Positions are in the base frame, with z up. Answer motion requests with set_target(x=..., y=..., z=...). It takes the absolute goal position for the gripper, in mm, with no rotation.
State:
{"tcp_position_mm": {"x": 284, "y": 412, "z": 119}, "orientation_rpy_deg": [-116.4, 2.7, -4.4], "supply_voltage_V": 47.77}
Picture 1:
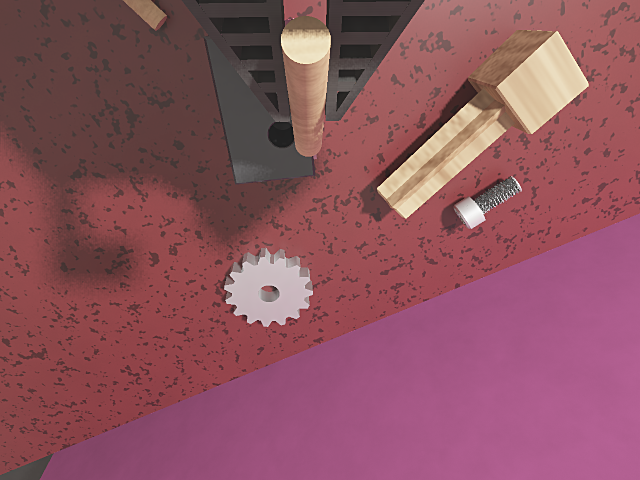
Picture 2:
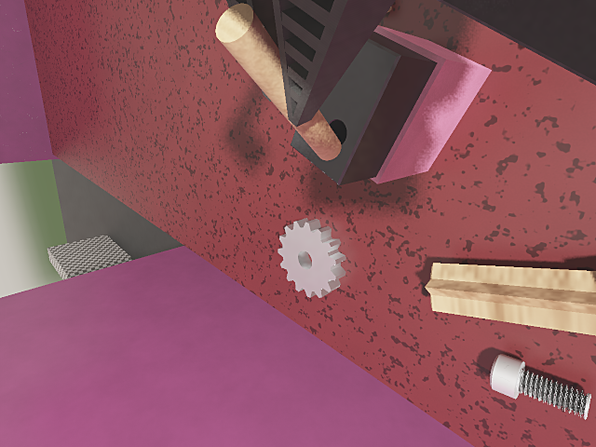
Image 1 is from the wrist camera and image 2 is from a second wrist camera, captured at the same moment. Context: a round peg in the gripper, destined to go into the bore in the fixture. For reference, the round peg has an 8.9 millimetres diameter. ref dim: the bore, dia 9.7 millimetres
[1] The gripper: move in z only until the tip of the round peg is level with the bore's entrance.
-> set_target(x=284, y=412, z=105)

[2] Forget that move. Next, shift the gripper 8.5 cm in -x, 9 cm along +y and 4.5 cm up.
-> set_target(x=199, y=502, z=164)
